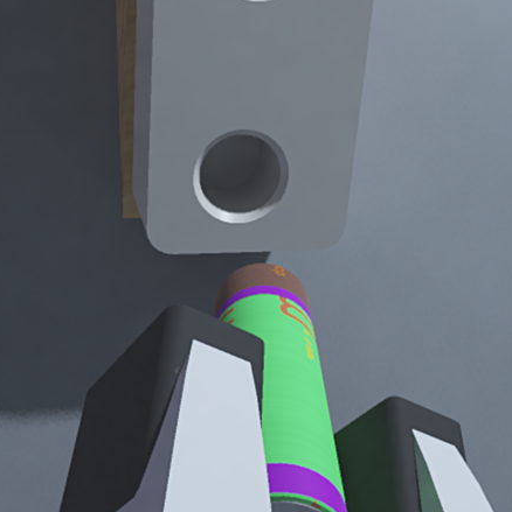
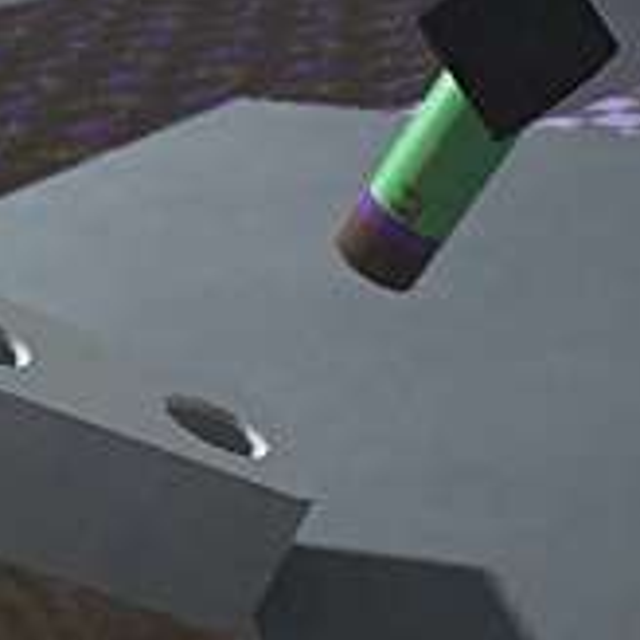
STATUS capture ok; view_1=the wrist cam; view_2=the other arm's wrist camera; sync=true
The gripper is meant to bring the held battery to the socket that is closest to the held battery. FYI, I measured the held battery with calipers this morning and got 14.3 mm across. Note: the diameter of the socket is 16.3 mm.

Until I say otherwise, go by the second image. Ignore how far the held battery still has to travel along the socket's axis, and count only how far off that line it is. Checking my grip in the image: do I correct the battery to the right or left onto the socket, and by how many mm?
Left, 10.6 mm

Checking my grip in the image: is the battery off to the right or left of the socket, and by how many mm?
Right, 10.6 mm

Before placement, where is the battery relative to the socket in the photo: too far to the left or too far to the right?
It's too far to the right.

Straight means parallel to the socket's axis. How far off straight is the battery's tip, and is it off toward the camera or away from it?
12°, away from the camera

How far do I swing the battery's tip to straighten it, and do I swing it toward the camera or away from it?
12°, toward the camera

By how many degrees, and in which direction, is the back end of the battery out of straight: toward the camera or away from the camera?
12°, toward the camera

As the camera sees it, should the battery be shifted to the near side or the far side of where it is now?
the far side

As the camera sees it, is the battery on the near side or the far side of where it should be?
the near side

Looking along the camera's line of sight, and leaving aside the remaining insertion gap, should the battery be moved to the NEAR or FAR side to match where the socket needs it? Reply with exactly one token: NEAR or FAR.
FAR

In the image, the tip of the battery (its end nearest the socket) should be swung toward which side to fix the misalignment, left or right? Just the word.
right
